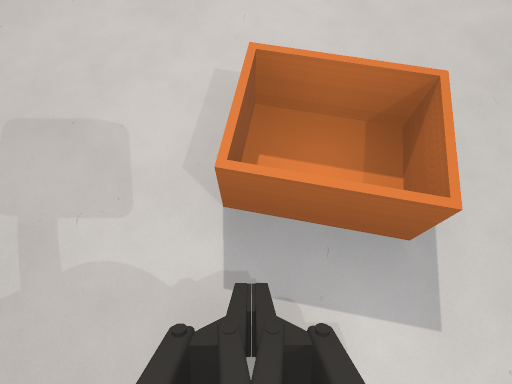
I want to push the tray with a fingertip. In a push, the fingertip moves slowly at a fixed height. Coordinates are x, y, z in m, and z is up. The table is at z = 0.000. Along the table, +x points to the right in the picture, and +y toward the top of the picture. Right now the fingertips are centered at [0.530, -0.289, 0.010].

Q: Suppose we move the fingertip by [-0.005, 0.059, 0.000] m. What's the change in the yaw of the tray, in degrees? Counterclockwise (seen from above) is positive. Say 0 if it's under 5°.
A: -18

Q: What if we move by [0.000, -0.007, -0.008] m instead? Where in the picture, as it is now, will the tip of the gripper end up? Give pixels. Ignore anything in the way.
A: [251, 322]

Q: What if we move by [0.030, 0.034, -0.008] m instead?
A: [312, 232]
